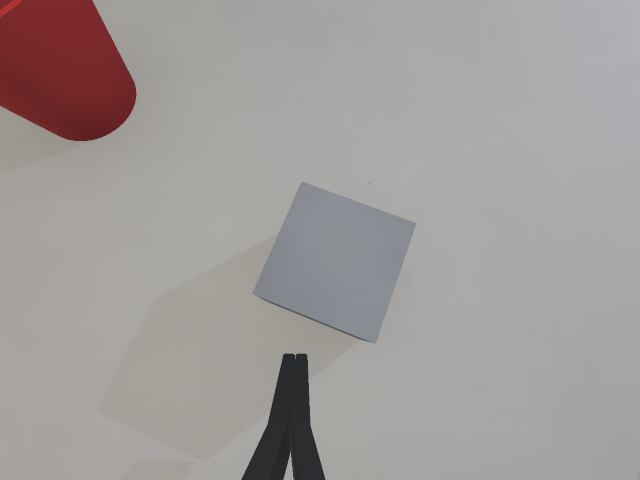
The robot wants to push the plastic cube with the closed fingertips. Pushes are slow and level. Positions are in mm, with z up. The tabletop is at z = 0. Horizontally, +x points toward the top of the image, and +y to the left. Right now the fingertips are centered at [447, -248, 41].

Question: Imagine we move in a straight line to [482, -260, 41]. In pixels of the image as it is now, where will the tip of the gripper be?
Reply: [326, 281]

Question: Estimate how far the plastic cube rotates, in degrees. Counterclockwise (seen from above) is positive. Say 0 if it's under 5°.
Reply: 0

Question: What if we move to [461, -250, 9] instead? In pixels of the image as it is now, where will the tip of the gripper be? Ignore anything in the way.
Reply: [304, 331]

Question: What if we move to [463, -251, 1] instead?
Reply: [308, 329]
